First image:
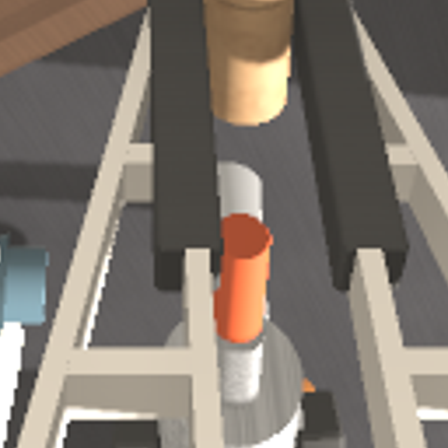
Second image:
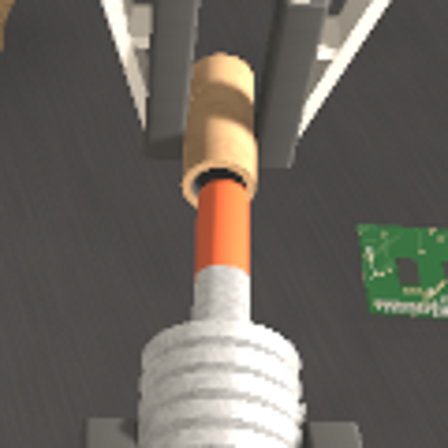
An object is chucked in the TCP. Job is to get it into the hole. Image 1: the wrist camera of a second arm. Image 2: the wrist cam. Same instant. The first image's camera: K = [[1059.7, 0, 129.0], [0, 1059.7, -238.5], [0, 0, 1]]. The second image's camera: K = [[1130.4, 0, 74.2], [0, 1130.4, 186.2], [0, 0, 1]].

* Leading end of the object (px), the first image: (242, 235)
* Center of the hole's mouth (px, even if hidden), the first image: (241, 92)
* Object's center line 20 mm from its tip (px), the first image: (233, 347)
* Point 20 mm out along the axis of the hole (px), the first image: (233, 221)
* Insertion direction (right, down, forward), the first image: [0.01, -0.91, -0.41]
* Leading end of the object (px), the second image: (222, 196)
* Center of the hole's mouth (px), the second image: (218, 187)
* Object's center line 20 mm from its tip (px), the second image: (220, 328)
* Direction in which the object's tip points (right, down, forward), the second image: [0.10, -0.75, 0.66]
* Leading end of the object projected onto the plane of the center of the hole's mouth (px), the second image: (223, 134)
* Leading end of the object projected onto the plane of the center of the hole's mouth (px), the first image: (247, 156)
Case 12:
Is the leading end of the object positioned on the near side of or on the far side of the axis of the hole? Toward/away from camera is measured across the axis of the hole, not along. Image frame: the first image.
Near side
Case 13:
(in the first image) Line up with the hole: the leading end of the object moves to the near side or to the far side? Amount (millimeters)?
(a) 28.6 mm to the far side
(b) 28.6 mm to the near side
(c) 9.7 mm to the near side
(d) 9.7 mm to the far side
d
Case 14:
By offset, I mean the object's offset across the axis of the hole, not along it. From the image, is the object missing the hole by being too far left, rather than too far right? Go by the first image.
No
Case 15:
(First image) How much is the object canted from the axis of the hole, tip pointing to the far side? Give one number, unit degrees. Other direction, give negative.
-4.0
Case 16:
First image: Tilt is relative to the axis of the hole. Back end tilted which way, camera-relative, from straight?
Away from the camera.
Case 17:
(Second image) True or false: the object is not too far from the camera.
True
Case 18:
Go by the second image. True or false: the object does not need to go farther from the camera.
False
